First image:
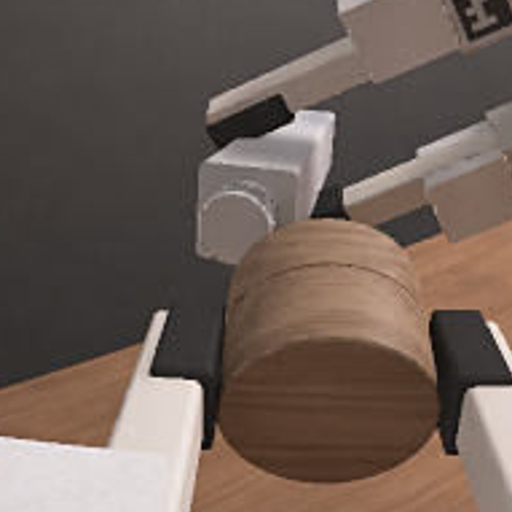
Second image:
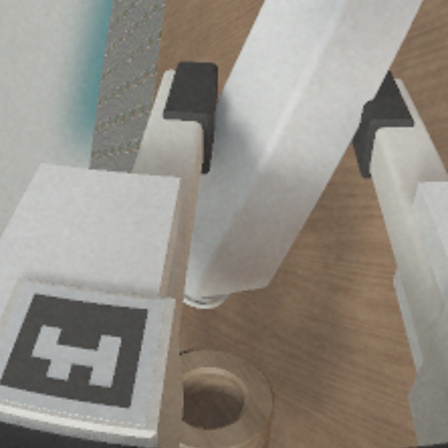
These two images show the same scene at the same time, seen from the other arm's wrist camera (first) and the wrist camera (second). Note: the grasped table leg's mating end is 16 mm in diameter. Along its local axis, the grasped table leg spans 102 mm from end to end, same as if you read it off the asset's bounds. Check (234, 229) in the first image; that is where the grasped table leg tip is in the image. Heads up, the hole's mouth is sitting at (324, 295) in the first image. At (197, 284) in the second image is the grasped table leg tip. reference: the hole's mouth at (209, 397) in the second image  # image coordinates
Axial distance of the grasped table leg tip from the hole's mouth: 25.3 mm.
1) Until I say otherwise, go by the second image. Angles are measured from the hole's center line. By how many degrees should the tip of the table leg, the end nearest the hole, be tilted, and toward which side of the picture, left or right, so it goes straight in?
20° to the right

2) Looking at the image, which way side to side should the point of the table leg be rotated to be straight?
Right

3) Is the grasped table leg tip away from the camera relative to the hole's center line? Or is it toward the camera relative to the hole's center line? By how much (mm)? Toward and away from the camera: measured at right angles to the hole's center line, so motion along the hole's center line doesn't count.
away, 17.8 mm
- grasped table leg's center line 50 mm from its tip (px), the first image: (277, 173)
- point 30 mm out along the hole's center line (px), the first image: (321, 198)
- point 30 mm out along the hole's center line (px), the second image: (207, 329)
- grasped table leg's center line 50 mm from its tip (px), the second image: (280, 127)
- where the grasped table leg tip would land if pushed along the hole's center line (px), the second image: (199, 343)
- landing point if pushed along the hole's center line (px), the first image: (223, 315)
